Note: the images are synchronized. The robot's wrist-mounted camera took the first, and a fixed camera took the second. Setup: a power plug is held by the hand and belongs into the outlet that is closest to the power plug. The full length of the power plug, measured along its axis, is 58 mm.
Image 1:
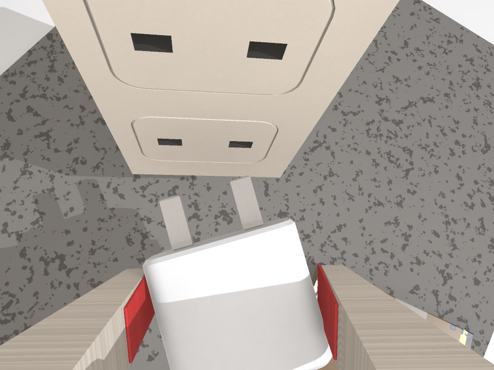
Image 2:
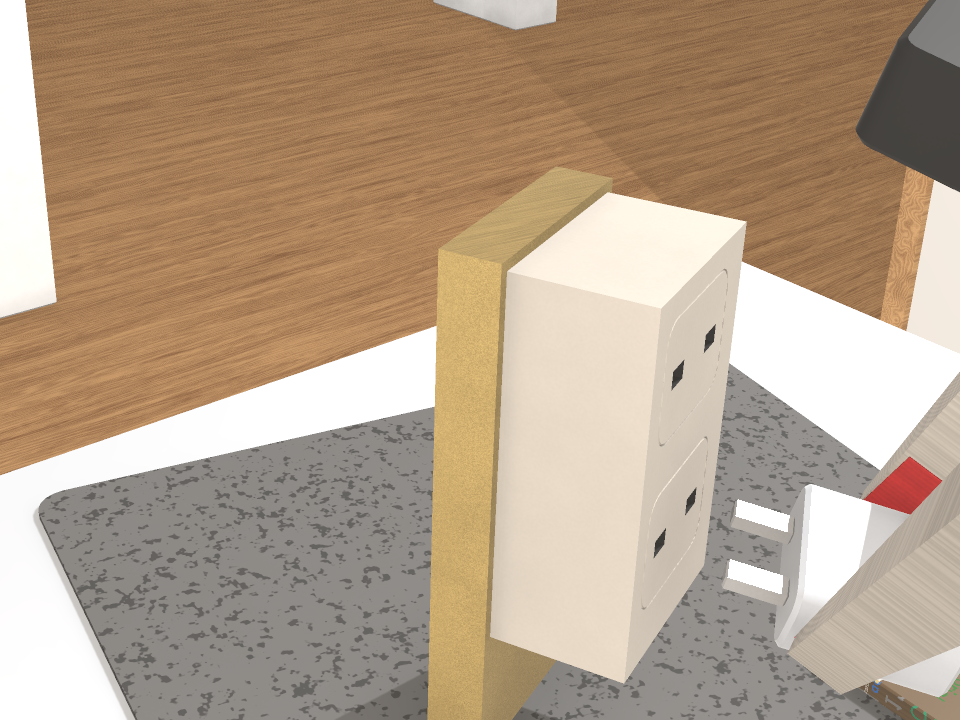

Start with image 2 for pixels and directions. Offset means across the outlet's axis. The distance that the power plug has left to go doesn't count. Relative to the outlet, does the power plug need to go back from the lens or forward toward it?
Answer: Forward toward the lens, 0.8 mm.
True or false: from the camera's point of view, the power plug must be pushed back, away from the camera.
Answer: False
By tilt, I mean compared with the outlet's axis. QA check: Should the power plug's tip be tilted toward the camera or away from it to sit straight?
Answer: The tip should be tilted 21° away from the camera.
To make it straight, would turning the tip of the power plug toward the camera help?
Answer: No
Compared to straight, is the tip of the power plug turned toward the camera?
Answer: Yes
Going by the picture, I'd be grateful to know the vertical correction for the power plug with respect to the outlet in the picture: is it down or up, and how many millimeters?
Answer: Up, 1.1 mm
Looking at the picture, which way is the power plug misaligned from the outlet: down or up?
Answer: Down
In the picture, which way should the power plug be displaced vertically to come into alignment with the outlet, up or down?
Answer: Up
